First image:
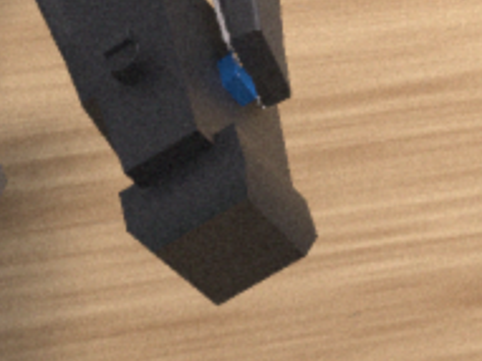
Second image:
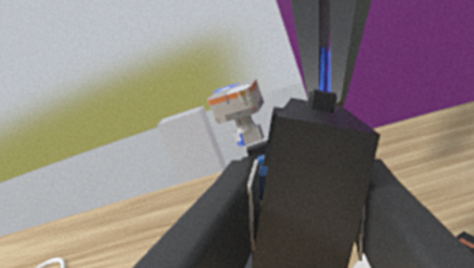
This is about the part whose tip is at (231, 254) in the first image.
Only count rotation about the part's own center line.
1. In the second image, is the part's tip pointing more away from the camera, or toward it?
Away
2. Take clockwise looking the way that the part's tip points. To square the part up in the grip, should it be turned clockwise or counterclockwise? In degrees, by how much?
11° counterclockwise
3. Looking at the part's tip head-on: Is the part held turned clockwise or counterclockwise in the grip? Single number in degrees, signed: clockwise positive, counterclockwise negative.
-11
